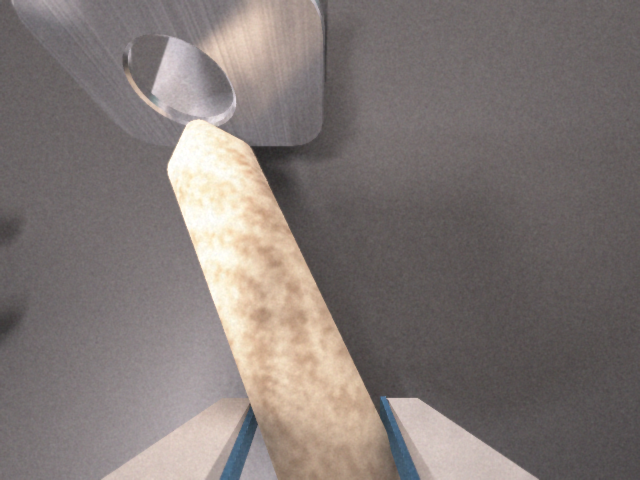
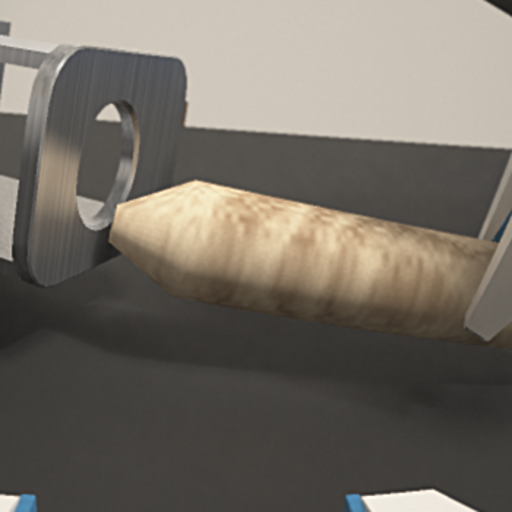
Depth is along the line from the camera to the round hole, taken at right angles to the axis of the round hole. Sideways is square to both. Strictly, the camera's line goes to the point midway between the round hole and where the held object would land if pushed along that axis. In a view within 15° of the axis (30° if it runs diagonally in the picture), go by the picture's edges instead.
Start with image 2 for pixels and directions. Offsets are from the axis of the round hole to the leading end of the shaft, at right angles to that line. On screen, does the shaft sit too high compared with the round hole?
No

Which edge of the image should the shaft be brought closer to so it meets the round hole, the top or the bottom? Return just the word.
top

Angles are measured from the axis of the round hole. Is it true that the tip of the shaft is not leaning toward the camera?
No

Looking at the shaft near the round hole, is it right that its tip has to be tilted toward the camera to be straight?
No

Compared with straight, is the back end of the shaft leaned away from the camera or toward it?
Away from the camera
